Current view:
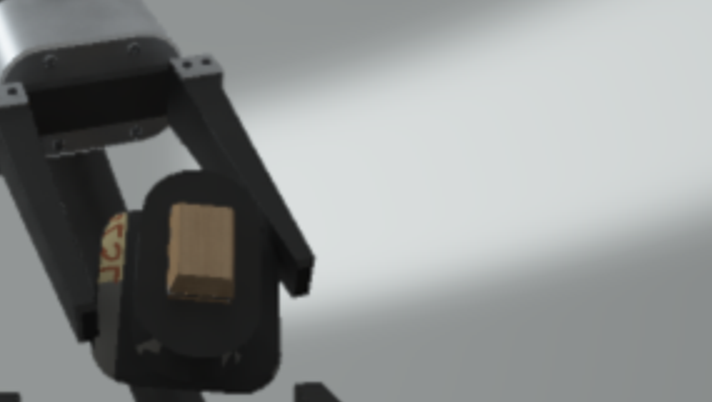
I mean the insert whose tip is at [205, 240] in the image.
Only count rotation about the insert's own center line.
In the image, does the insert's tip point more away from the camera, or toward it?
Toward
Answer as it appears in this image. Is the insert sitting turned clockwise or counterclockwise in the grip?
Clockwise
